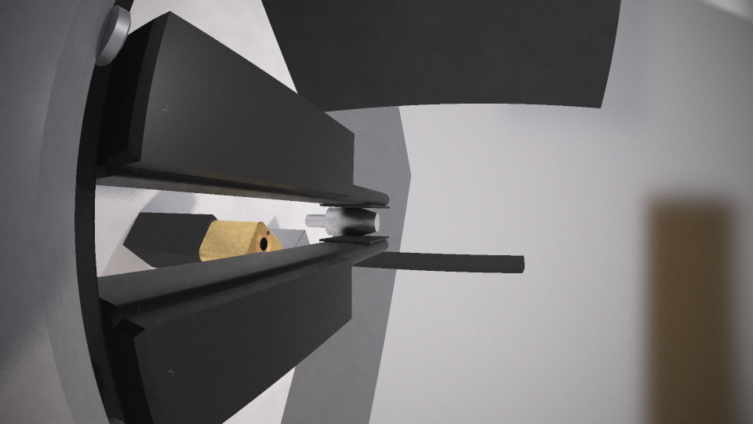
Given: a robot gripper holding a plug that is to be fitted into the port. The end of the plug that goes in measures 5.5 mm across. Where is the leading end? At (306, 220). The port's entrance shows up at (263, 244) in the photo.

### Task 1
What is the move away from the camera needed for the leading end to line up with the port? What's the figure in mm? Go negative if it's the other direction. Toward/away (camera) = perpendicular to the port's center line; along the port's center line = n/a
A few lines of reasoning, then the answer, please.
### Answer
Leading end at (306, 220), port at (263, 244)
Gap along the axis ≈ 18.5 mm
Pushed straight in, it lands at (271, 219)
Its miss has a component of 6.4 px away from the camera
Scale that way ≈ 1.25 px/mm
Offset = 6.4 / 1.25 = 5.1 mm
Final answer: -5.1
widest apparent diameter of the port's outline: 13 px
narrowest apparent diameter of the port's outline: 8 px
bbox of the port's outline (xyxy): [259, 237, 267, 250]
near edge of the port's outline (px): (259, 244)
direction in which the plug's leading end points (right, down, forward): [-0.96, -0.02, 0.26]
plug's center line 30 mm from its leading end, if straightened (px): (374, 222)
